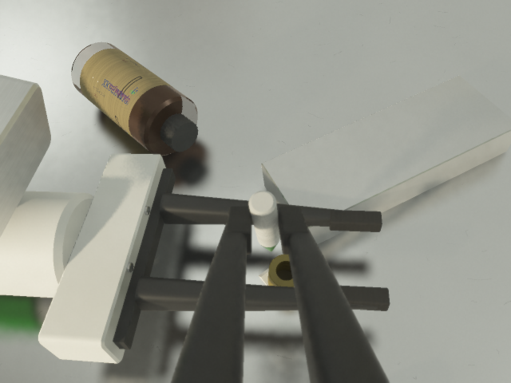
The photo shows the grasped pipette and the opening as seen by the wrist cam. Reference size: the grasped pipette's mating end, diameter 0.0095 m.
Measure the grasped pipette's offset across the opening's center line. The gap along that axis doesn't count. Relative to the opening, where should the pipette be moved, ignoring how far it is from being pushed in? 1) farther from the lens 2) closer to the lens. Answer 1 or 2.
1

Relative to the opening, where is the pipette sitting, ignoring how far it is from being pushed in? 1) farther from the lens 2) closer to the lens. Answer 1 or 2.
2

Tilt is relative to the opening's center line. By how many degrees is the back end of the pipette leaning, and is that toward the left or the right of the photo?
5°, toward the left.

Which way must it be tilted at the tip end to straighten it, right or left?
left

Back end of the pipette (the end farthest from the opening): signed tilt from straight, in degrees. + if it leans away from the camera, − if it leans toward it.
-2°

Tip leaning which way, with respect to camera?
Away from the camera.

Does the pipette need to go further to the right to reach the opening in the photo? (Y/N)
Y

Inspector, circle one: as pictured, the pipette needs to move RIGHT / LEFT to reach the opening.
Right

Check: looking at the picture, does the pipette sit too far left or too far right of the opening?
Too far left
